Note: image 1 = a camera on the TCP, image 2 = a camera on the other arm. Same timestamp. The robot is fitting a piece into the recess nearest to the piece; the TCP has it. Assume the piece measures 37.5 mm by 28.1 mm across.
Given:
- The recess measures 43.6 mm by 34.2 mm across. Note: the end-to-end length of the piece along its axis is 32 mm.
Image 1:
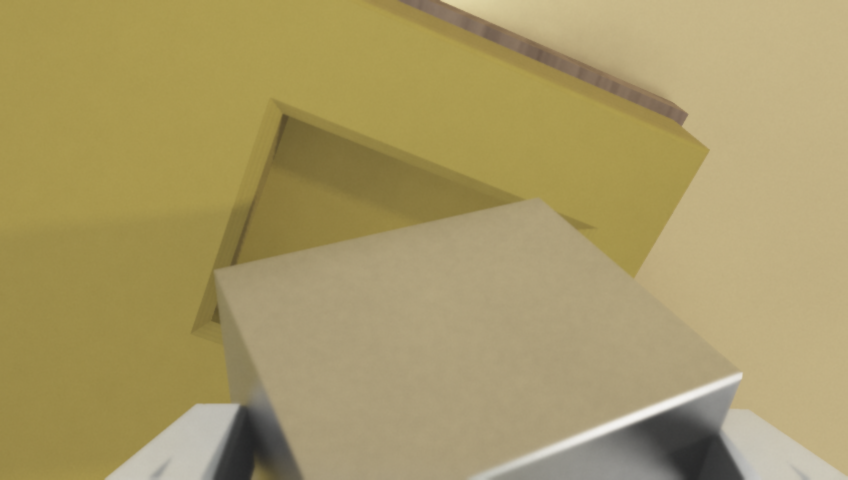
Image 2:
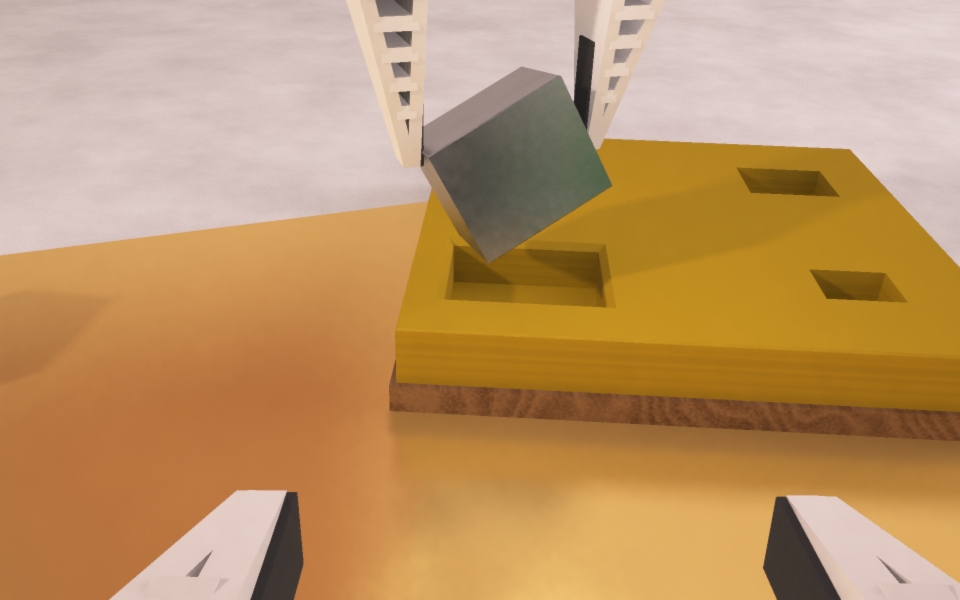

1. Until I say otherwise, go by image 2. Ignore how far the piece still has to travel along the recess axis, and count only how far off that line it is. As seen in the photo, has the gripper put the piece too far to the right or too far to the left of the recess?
It has put it too far to the right.

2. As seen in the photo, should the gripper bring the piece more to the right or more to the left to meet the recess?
It should bring it more to the left.

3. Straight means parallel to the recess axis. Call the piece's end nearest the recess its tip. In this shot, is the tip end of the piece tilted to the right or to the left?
It's tilted to the right.

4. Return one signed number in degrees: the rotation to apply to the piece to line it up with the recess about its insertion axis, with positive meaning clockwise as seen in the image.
22

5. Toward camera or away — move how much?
3.9 mm away from the camera.
